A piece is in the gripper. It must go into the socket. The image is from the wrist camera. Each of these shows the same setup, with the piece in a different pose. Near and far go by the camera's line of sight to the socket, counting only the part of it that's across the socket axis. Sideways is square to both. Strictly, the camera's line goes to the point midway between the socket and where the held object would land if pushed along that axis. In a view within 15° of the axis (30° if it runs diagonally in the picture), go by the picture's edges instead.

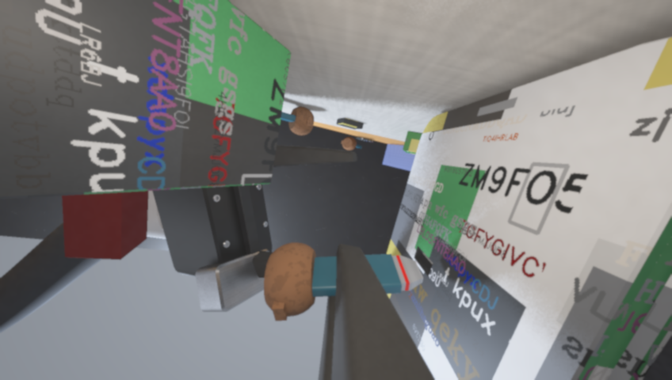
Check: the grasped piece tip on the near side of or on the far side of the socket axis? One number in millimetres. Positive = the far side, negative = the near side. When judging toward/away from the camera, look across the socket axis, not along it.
-9
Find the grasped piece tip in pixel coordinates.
(418, 271)
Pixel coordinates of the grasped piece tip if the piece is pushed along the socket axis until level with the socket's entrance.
(433, 274)

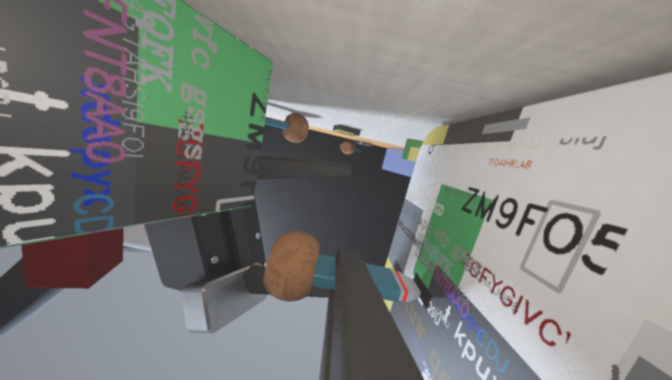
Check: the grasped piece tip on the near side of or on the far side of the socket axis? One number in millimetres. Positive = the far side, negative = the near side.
0
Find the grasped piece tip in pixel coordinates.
(415, 288)
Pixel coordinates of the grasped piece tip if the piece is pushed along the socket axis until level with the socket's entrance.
(420, 289)

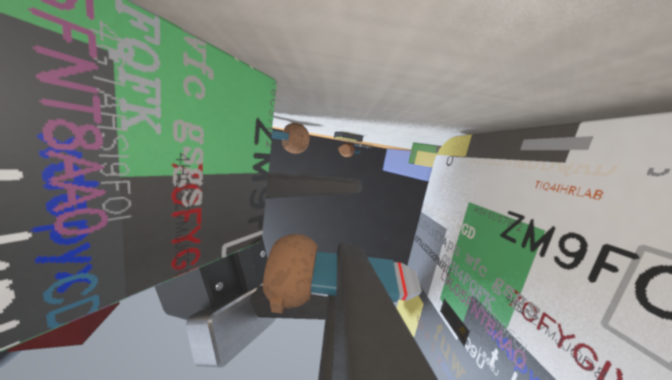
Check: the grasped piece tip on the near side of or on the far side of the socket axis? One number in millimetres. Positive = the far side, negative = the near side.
+4
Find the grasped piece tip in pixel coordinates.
(417, 282)
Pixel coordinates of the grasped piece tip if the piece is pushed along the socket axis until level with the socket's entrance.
(444, 286)

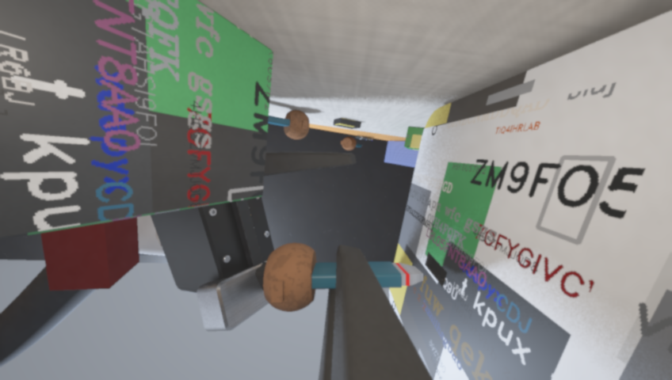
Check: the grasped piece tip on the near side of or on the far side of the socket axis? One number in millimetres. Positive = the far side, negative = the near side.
-1
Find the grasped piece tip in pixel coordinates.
(418, 273)
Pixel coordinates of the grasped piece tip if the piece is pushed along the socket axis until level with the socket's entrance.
(435, 275)
